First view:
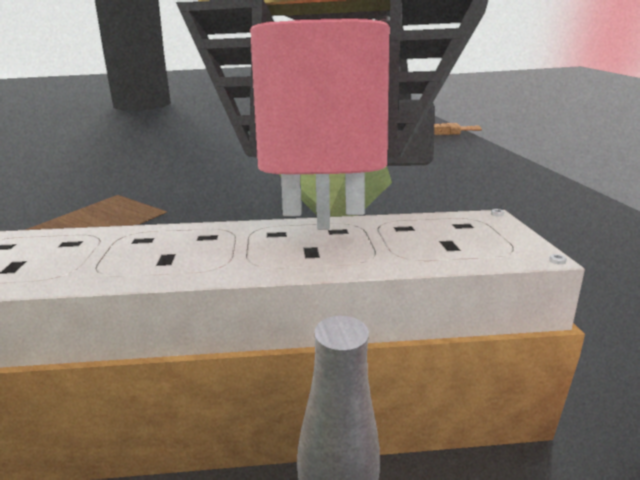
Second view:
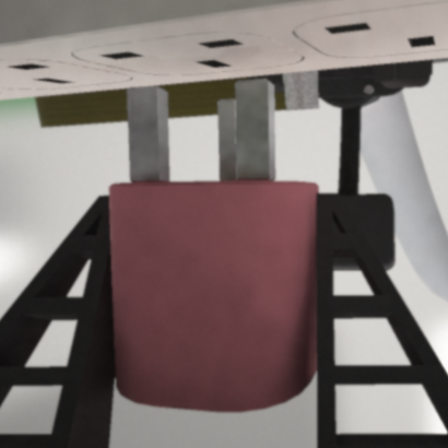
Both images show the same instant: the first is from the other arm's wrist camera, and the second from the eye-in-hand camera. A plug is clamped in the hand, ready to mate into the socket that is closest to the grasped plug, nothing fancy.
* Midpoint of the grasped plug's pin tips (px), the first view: (323, 221)
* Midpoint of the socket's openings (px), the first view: (309, 243)
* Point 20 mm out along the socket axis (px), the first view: (308, 186)
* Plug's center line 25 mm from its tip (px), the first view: (322, 145)
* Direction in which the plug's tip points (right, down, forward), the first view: [0.02, 0.96, 0.28]
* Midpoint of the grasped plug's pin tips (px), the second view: (219, 95)
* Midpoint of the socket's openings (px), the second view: (196, 58)
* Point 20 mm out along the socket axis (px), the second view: (204, 153)
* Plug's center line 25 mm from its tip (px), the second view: (222, 213)
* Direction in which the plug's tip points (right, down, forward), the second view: [-0.01, -1.00, -0.05]
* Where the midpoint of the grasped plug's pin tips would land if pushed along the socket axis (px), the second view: (216, 56)
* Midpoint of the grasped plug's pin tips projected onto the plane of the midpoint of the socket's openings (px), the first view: (323, 243)

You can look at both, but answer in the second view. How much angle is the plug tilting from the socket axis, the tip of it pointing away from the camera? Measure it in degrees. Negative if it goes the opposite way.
5.4

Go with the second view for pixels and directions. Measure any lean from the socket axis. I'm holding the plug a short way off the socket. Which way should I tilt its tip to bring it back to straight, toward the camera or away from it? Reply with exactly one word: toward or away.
toward

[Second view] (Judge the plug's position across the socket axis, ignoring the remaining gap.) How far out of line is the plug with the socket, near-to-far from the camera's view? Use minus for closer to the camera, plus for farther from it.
-2.3 mm

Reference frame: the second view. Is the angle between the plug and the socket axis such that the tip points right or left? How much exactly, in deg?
3.1 degrees right

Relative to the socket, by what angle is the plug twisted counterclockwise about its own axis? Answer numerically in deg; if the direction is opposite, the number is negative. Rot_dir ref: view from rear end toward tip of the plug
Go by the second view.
-6.0

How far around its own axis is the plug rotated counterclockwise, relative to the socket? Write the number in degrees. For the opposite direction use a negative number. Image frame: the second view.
-6.0

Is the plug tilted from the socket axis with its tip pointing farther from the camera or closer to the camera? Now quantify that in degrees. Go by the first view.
6.2 degrees closer

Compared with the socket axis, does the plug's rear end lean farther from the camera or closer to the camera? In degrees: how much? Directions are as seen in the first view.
6.2 degrees farther

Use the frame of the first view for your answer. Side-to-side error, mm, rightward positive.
4.8 mm

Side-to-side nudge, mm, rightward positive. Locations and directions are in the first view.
-4.8 mm
